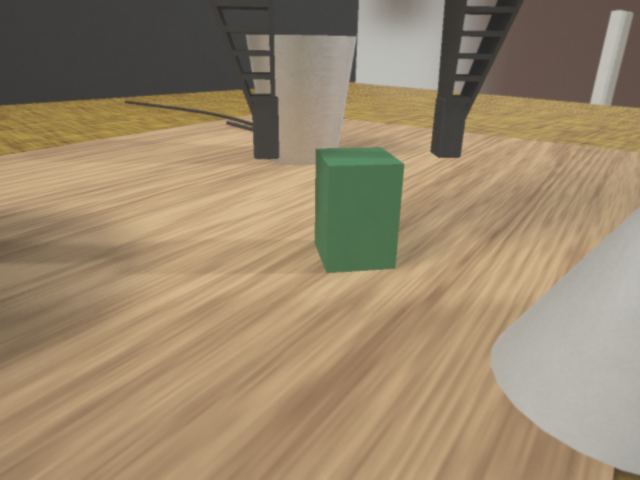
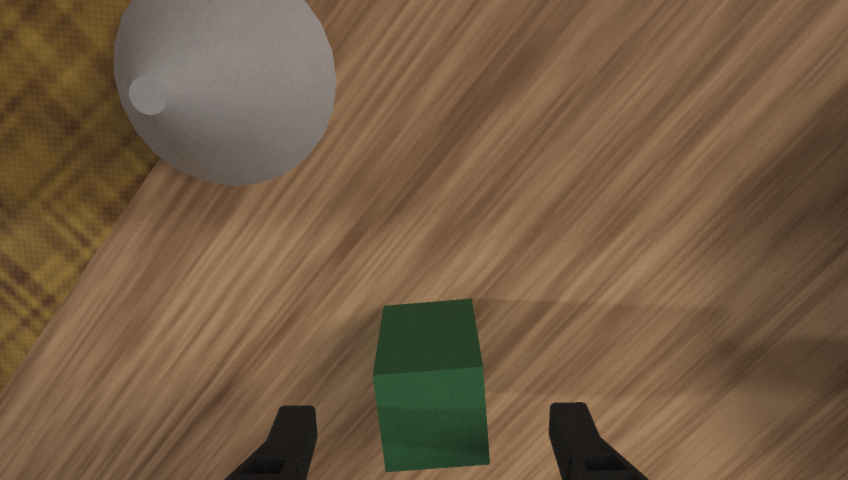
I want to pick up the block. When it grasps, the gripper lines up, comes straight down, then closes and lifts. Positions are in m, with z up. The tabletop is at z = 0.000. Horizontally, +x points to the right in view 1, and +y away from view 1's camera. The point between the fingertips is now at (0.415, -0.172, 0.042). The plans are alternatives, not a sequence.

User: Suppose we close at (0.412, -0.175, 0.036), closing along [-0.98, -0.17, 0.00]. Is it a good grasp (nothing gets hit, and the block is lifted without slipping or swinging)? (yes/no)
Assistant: yes

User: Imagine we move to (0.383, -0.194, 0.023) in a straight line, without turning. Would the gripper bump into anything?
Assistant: Yes

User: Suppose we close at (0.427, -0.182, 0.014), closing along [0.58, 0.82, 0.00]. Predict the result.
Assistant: It slips out as the fingers close.

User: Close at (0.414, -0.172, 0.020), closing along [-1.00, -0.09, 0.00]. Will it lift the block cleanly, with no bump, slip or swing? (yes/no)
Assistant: yes

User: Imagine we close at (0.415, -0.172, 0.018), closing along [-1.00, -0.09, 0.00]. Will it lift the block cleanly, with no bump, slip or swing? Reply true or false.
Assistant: true

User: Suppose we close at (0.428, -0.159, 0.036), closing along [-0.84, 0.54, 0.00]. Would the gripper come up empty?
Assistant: Yes

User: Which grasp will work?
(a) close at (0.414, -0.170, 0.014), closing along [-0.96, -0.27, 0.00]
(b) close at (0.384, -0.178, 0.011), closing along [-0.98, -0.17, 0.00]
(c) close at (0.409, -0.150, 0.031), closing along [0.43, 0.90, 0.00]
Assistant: (a)

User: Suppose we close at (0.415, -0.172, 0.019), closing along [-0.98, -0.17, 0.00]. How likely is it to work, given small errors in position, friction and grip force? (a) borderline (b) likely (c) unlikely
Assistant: b

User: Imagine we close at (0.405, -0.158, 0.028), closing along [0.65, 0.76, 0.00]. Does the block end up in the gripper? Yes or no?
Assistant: No
